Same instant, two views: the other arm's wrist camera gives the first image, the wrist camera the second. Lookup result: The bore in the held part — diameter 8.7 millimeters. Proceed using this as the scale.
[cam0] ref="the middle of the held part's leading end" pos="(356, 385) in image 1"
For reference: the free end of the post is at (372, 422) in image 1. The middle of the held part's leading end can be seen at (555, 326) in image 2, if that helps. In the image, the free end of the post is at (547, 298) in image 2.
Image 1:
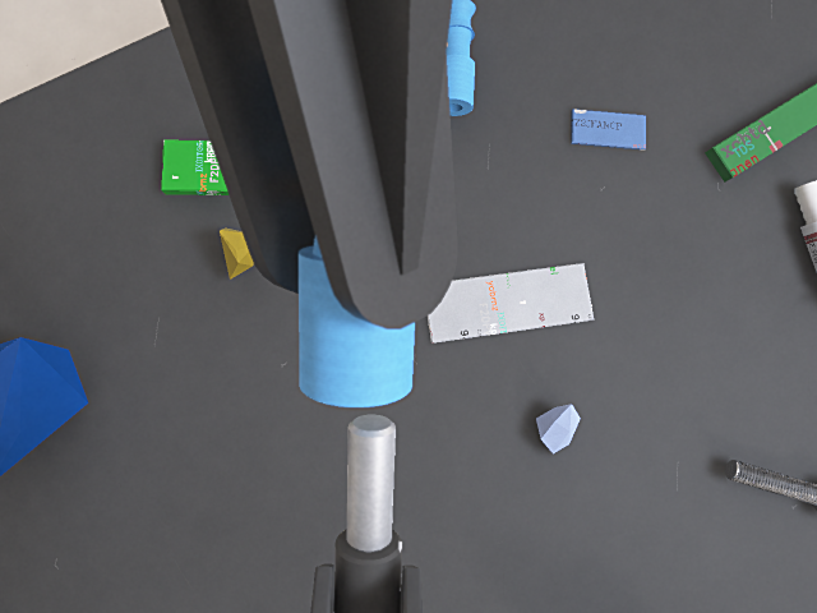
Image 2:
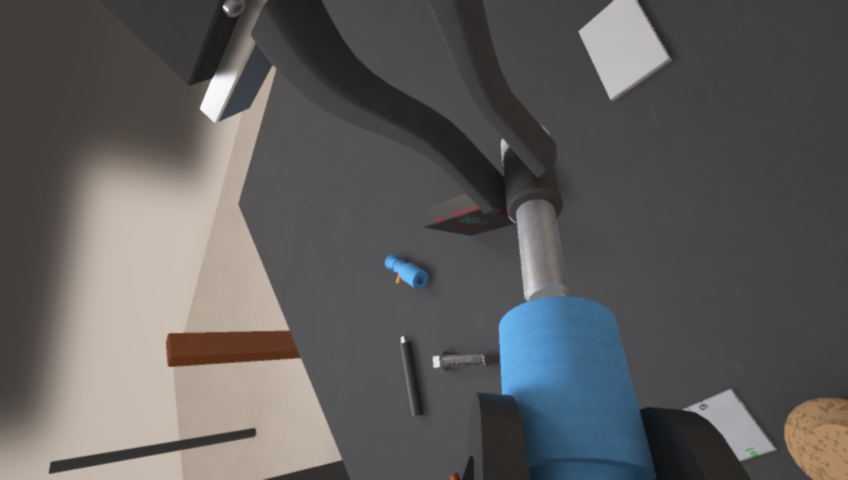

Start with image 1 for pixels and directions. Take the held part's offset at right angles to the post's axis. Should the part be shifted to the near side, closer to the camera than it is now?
No
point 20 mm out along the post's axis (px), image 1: (375, 313)
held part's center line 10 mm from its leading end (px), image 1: (357, 328)
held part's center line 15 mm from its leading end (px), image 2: (568, 417)
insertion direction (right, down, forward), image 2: [0.08, -0.75, 0.66]
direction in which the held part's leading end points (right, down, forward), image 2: [0.08, -0.75, 0.66]
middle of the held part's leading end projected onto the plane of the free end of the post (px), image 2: (549, 286)
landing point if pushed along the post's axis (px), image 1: (355, 429)
